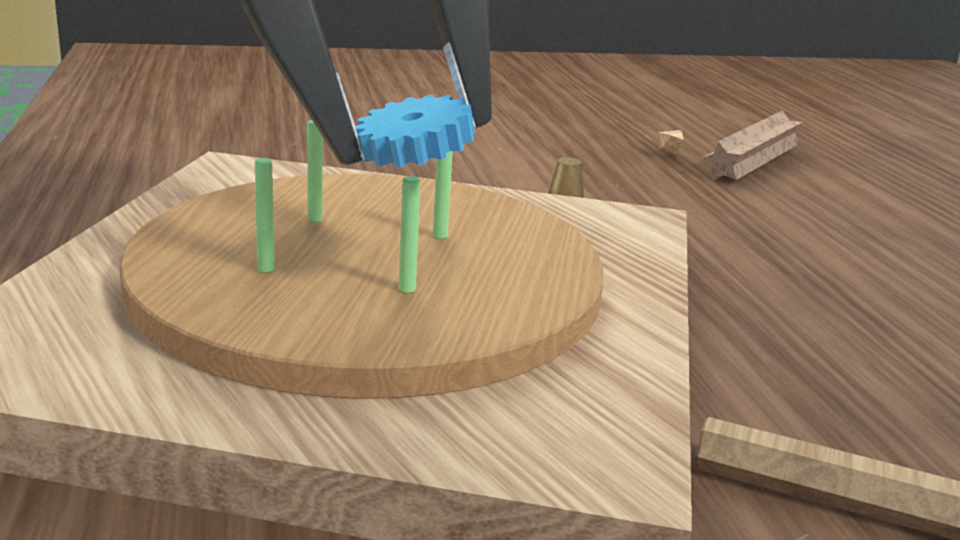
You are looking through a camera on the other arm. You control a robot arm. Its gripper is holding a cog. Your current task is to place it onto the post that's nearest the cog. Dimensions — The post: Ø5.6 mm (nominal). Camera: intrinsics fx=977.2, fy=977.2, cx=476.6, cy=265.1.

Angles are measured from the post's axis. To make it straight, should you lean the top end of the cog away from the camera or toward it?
away
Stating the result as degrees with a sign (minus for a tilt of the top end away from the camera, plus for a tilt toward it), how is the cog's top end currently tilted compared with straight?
+4.9°
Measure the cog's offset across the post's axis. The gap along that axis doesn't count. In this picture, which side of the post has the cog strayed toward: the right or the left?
It has strayed toward the right.
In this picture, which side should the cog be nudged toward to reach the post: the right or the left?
It should be nudged toward the left.
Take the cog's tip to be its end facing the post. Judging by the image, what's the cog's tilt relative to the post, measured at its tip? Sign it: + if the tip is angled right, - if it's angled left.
13.0°
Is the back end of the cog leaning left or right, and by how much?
Left, 13.0°
